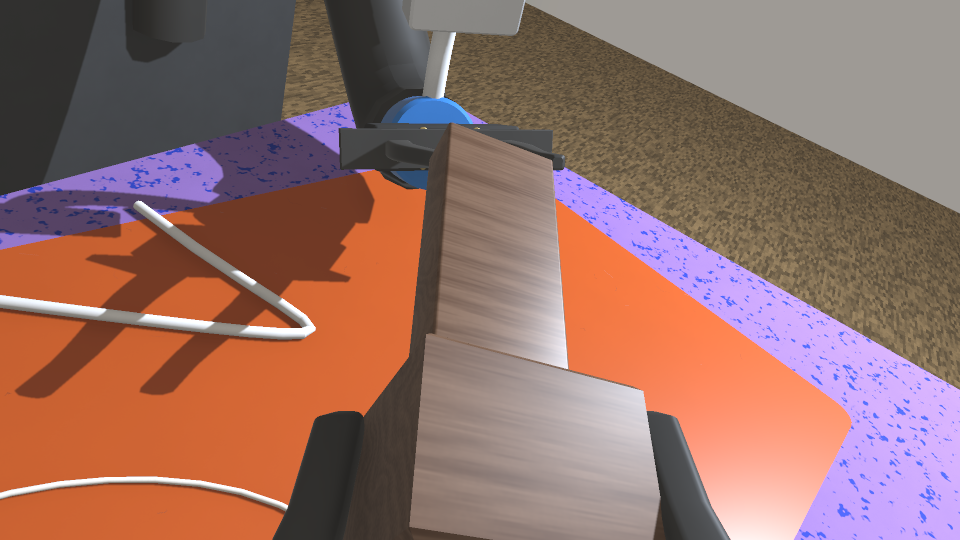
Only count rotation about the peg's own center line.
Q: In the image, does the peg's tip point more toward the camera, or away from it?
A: away
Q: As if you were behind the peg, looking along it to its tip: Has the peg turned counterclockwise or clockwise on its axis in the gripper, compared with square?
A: clockwise
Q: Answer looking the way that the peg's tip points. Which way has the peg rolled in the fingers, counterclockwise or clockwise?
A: clockwise
